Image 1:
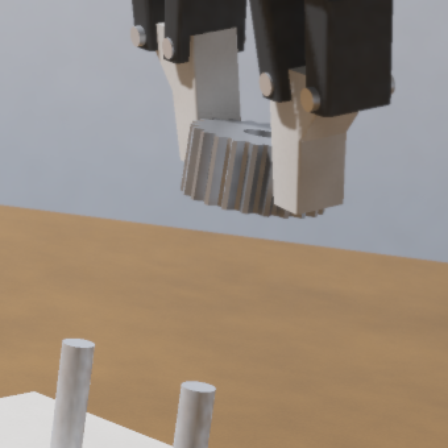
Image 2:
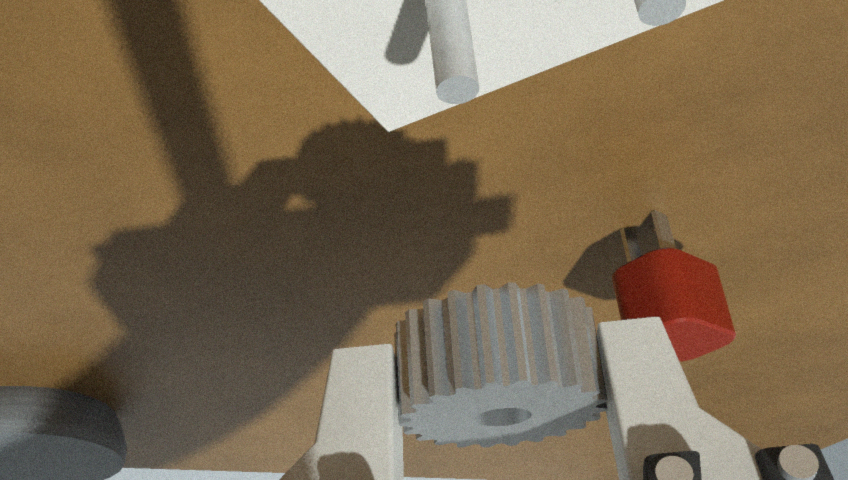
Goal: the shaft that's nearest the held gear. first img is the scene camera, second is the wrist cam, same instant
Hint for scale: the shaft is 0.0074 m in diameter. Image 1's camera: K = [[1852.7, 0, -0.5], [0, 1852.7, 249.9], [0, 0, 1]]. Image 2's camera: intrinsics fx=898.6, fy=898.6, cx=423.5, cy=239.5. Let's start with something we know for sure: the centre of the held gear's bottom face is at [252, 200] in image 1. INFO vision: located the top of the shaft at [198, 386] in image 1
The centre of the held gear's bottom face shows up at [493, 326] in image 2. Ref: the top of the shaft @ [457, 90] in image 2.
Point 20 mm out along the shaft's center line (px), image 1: [211, 296]
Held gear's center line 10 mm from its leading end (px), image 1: [259, 153]
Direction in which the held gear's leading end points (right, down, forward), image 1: [-0.13, 0.96, 0.24]
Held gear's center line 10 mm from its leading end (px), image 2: [499, 389]
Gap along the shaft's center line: 40.7 mm
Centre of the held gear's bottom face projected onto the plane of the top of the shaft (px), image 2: [464, 115]
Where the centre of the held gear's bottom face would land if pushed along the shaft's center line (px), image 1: [226, 385]

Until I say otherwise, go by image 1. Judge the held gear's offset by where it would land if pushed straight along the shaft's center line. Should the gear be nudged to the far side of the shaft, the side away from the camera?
No

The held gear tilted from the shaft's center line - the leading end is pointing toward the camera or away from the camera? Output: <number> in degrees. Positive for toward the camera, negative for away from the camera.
-1

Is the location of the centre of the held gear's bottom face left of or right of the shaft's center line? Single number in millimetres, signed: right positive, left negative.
5.8

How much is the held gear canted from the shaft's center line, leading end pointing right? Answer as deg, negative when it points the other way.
-1

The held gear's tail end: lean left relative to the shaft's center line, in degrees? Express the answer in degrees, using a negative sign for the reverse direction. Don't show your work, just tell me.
-1

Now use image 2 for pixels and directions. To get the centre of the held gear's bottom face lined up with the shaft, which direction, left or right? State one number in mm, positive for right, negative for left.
-0.5

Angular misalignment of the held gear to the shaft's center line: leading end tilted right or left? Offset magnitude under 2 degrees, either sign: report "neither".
neither

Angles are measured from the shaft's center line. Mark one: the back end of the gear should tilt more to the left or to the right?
right
